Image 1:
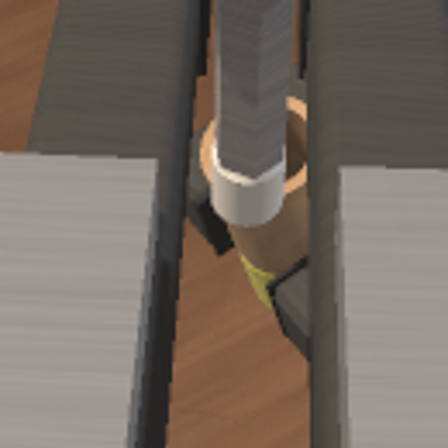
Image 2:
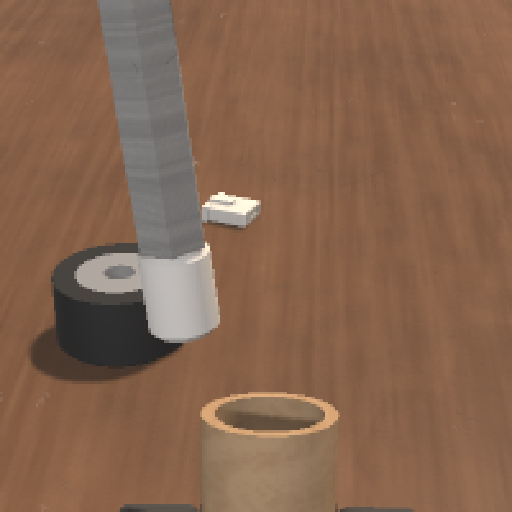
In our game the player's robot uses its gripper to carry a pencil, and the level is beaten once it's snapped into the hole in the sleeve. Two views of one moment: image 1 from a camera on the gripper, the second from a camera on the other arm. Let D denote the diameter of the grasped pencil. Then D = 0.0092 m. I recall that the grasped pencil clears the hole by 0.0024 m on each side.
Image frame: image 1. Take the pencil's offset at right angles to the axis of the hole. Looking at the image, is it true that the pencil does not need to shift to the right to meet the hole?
No

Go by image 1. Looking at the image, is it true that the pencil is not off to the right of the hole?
Yes

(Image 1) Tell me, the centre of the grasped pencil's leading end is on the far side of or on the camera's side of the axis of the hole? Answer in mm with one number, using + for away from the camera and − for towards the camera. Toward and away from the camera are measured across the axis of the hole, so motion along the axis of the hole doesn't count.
-12.8

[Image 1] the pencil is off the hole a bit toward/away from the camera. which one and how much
toward, 12.8 mm

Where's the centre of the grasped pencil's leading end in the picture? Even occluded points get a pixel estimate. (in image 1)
[247, 199]

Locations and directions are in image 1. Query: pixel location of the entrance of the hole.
[261, 146]

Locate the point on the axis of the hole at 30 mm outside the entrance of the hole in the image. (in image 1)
[213, 15]

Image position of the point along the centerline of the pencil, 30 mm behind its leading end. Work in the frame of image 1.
[252, 60]

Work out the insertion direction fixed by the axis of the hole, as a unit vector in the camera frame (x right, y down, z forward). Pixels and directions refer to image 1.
[0.19, 0.60, 0.78]

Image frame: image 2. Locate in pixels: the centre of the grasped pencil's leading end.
[185, 330]

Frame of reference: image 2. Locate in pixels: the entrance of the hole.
[269, 413]

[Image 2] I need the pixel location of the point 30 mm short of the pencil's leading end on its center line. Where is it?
[151, 109]

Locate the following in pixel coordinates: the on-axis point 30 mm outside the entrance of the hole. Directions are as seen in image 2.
[273, 175]

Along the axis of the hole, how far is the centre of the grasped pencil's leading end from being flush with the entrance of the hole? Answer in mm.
8.6 mm

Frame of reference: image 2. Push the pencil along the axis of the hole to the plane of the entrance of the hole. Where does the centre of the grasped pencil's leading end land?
[186, 393]

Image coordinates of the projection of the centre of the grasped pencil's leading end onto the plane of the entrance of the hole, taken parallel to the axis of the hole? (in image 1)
[260, 232]

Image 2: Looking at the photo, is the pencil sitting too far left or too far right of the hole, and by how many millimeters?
Too far left, 10.7 mm

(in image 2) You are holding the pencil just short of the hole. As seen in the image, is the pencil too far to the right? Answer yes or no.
No

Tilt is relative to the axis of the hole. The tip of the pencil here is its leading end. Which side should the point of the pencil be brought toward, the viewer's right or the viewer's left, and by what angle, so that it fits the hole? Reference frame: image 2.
The viewer's left, 7.3°

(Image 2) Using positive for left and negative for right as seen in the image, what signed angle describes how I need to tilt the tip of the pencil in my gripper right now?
7.3°
